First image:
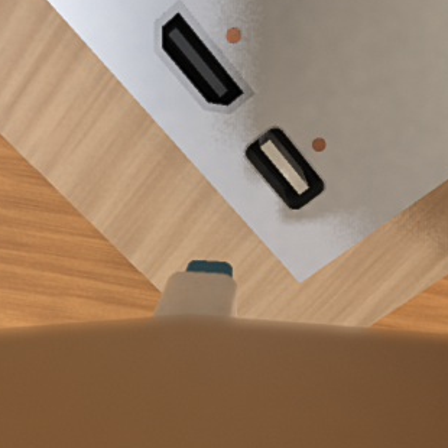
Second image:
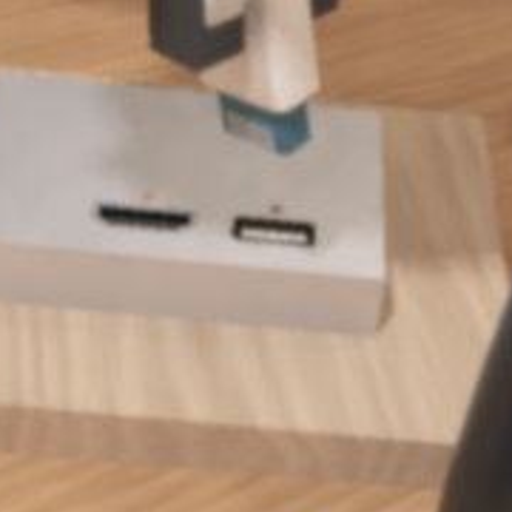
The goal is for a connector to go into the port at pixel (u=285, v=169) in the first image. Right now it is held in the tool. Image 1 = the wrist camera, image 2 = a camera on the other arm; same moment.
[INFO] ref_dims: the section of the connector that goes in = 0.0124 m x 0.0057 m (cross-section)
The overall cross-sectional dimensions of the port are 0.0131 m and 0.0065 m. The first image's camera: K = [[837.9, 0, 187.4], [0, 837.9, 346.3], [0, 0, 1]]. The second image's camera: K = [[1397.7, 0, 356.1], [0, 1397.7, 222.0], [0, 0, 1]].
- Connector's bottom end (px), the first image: [209, 305]
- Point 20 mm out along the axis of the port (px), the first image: [305, 230]
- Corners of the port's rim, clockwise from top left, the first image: [241, 151], [276, 123], [328, 187], [293, 213]
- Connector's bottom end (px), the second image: [267, 134]
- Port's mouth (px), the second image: [274, 231]
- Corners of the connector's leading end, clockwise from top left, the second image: [220, 130], [249, 111], [314, 138], [286, 159]
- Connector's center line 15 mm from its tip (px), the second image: [253, 39]
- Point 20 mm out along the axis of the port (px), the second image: [286, 121]
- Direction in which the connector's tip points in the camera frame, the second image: [0.08, 0.79, 0.61]
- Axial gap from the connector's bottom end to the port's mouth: 26.1 mm
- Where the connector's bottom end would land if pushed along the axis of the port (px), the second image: [252, 285]
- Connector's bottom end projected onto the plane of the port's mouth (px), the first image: [199, 215]
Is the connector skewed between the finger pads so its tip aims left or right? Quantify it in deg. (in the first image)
8° right
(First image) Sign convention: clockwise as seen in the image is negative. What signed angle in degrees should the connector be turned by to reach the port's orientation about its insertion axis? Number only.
40
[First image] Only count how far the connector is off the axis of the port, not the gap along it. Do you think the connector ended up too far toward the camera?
No
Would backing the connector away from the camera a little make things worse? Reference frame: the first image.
Yes
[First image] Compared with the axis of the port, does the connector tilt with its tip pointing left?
No
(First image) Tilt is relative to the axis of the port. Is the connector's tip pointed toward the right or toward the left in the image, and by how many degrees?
Toward the right, 8°
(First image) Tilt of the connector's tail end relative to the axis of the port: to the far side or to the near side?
Near side
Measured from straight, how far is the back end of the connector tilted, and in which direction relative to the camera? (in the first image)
9°, toward the camera
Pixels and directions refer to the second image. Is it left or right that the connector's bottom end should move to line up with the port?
Right
